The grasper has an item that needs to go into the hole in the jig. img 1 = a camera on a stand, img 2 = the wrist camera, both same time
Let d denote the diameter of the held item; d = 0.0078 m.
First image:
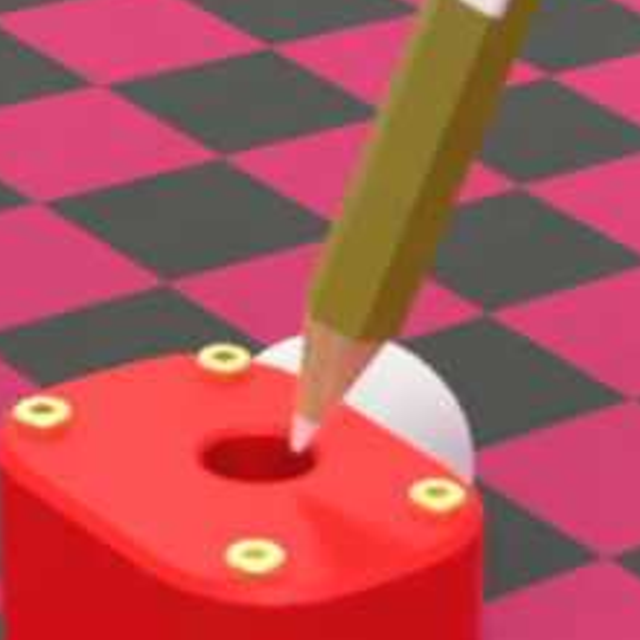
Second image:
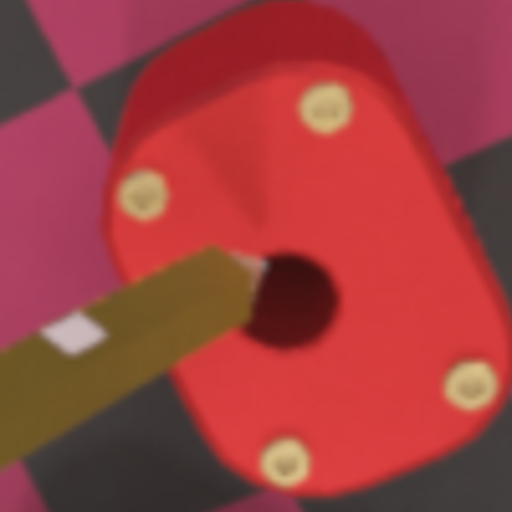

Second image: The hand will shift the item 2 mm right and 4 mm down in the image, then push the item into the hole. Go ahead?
No. Swing the item's rear end 19.3 degrees right, pivoting on its leading end. Then make that move, and slide it straight in.
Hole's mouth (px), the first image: (258, 454)
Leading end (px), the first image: (296, 448)
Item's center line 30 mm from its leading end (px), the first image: (437, 105)
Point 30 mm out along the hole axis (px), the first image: (257, 93)
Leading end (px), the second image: (259, 263)
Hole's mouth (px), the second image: (283, 303)
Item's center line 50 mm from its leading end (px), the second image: (11, 401)
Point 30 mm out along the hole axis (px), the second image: (292, 403)
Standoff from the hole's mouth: 3 mm
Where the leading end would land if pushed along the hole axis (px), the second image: (258, 255)
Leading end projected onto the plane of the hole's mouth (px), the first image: (296, 479)

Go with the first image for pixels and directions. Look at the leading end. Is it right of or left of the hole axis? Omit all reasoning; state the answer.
Right
